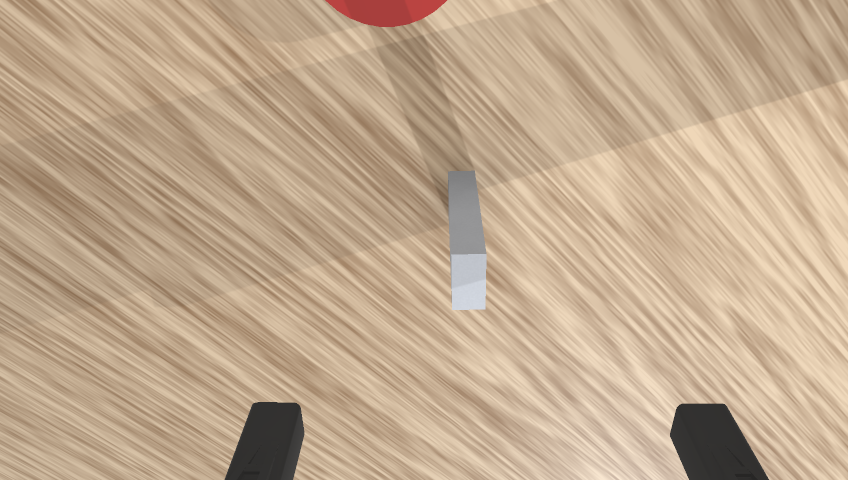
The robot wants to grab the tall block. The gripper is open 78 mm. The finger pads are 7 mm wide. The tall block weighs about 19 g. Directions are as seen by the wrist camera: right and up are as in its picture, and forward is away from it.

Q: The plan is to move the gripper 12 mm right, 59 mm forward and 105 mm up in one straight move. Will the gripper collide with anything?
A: No.

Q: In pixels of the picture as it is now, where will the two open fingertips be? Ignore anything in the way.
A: (380, 26) and (633, 23)

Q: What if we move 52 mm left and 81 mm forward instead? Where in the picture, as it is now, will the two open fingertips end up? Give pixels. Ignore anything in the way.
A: (200, 349) and (425, 349)

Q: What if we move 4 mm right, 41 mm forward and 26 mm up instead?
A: (346, 284) and (625, 283)

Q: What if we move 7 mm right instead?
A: (336, 420) and (705, 421)

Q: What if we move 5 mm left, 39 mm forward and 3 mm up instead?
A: (313, 365) and (595, 366)

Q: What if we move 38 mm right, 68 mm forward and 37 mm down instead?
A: (460, 469) and (702, 470)

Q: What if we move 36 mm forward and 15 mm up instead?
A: (329, 326) and (617, 326)

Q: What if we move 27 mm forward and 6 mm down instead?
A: (323, 410) and (629, 410)
